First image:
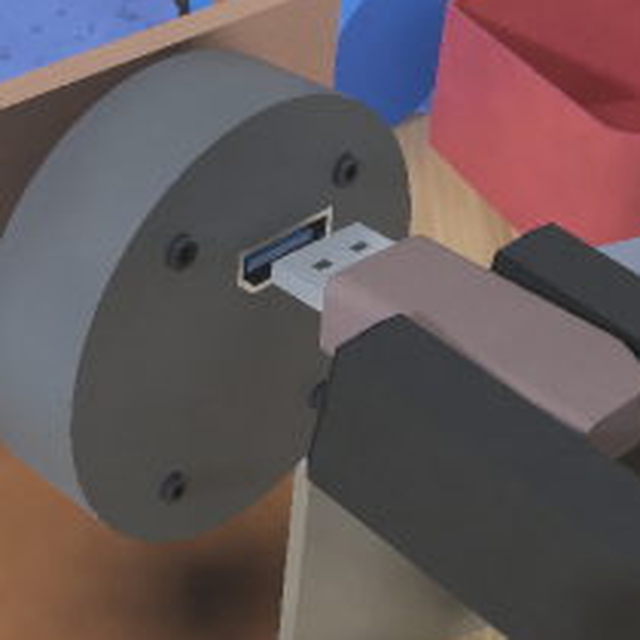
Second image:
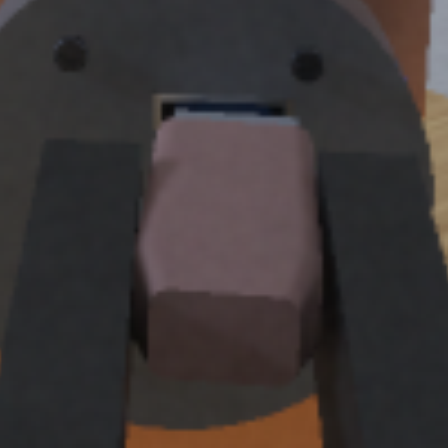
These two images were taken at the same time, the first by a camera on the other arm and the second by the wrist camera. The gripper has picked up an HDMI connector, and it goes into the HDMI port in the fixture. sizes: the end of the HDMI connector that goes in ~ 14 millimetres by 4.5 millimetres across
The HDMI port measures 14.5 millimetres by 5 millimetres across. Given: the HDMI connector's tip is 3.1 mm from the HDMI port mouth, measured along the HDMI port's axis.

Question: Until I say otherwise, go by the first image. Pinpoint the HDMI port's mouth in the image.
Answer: [285, 253]
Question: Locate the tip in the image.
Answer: [312, 257]
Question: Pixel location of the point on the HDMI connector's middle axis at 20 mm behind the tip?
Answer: [444, 333]
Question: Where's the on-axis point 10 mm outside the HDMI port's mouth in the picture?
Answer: [350, 287]
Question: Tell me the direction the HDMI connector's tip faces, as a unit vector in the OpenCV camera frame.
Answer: [-0.65, -0.47, 0.59]
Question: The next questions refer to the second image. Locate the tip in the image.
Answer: [235, 132]
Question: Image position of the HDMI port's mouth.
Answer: [222, 123]
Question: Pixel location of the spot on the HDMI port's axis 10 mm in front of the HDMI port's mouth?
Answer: [225, 160]
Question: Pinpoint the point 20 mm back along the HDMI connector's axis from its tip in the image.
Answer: [230, 213]
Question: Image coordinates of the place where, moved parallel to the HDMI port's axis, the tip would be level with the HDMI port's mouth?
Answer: [234, 121]
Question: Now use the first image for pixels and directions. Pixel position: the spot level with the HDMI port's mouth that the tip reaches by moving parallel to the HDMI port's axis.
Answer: [292, 246]
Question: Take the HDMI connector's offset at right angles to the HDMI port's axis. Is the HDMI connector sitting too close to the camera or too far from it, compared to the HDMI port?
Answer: Too far
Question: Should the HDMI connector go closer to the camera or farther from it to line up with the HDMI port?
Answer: Closer
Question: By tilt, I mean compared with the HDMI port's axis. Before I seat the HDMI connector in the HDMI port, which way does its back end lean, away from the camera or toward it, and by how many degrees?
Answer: Toward the camera, by 2 degrees.
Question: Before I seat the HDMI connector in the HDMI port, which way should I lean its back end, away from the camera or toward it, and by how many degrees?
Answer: Away from the camera, by 2 degrees.
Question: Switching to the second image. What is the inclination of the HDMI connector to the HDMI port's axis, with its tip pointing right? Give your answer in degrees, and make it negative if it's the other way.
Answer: 3
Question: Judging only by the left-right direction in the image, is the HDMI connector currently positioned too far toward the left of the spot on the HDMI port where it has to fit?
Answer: No
